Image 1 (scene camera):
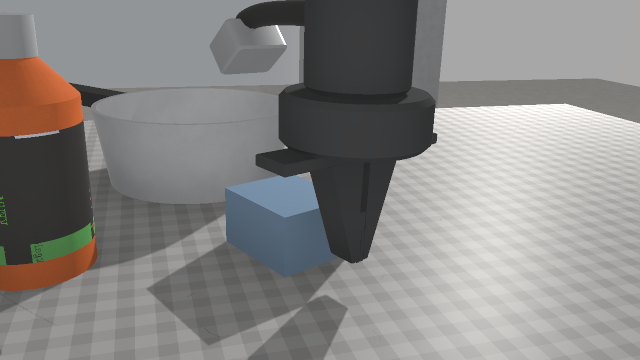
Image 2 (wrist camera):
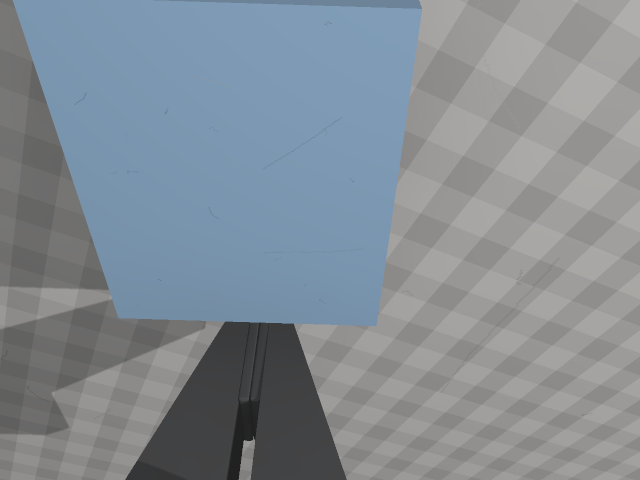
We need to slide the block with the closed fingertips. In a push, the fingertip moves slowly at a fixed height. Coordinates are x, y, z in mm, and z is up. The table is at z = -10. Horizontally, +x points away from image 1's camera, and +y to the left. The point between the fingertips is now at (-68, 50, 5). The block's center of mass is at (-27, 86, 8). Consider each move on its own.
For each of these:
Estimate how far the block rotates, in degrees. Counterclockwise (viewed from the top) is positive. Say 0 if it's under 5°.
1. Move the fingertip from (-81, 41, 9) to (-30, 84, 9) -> 0
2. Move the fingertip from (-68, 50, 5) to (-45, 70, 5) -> 0
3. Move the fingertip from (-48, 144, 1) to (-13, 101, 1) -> -33
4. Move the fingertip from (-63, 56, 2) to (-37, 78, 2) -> 0
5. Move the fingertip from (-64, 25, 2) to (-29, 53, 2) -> 9
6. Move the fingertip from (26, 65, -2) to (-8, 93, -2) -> 27
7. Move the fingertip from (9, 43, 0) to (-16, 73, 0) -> 0
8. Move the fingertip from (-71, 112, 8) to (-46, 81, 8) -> 20
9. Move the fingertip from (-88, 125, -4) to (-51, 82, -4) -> 24
